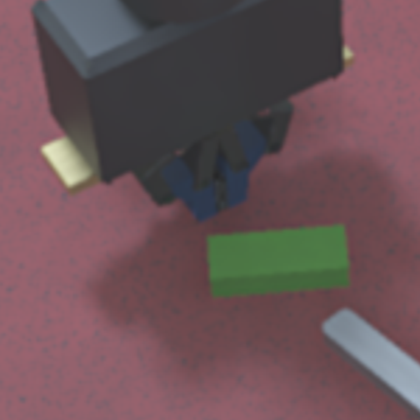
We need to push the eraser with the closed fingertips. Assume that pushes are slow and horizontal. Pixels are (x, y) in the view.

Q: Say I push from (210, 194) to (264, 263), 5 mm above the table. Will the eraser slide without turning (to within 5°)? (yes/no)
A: no

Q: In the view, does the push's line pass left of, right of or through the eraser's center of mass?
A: Left of it

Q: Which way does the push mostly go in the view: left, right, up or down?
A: down
